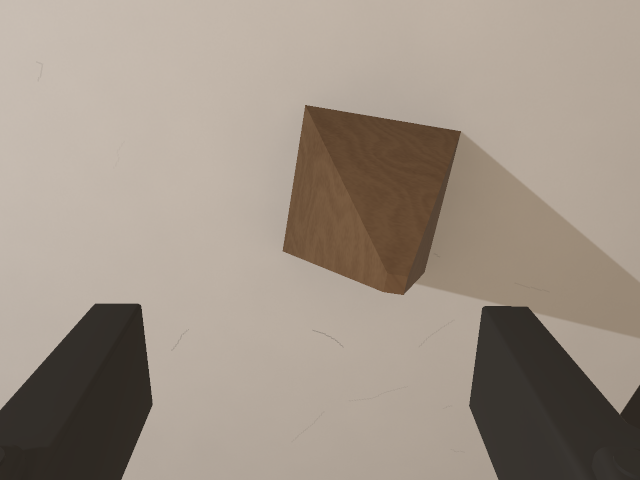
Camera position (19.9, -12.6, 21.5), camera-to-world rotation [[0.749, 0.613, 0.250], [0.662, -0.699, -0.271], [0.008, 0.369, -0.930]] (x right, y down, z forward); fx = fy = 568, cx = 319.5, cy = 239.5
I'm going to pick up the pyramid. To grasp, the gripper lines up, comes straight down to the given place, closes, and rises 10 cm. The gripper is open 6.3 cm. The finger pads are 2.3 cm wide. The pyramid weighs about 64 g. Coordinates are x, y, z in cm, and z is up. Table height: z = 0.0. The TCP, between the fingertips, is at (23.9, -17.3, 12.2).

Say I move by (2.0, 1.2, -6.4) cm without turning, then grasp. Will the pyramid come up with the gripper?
Yes
